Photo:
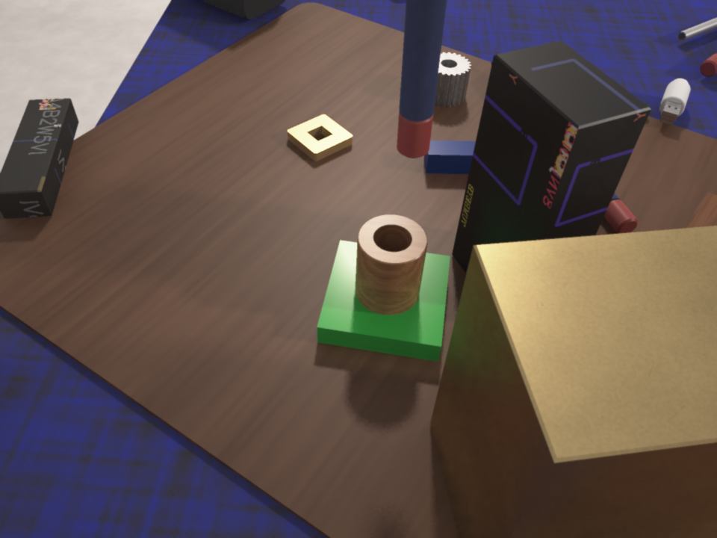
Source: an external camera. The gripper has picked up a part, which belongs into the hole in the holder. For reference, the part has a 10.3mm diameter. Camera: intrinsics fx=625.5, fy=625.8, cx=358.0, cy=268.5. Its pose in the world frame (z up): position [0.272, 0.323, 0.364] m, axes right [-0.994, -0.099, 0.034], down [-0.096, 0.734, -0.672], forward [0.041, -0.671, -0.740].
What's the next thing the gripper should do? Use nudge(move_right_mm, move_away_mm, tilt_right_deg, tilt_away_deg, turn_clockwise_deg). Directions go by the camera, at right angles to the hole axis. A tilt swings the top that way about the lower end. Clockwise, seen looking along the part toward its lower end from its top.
nudge(-3.4, -0.5, 1, 3, 0)
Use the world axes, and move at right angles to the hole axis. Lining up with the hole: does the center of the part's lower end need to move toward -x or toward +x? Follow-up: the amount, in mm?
3.4 mm +x
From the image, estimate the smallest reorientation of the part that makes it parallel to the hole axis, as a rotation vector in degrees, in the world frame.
[3, -1, 0]
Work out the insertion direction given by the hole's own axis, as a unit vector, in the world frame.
[0.00, 0.00, -1.00]
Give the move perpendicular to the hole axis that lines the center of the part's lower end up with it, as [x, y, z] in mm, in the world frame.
[3.4, 0.4, 0.0]
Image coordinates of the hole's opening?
(392,237)
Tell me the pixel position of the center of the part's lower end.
(412,149)
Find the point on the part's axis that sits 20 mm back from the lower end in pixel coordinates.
(417,95)
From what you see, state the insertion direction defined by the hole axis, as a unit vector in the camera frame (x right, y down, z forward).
[-0.03, 0.67, 0.74]
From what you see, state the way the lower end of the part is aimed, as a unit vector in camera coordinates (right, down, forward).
[0.00, 0.63, 0.77]
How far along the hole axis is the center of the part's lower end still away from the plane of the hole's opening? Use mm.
39.4 mm
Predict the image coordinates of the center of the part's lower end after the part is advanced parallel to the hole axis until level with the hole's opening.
(402,238)
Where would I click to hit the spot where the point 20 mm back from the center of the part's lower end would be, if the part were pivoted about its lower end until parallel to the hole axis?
(419,93)
